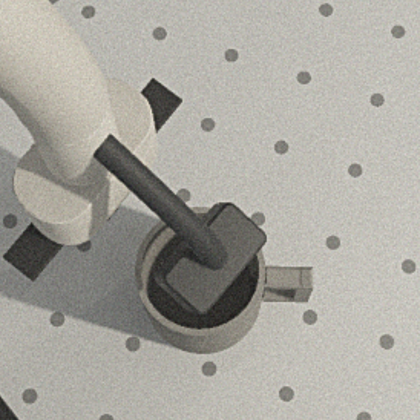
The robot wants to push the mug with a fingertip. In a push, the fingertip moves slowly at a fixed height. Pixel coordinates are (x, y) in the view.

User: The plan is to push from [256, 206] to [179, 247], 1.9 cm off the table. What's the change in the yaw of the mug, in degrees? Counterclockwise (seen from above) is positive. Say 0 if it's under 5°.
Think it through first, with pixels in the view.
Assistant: In the view, it goes mostly left.
The center of mass is at [212, 285]. Projected to the push's height, it's at [212, 290].
The push's line passes above the center of mass.
Pushing left, above the center of mass, turns it counterclockwise.
Answer: 44
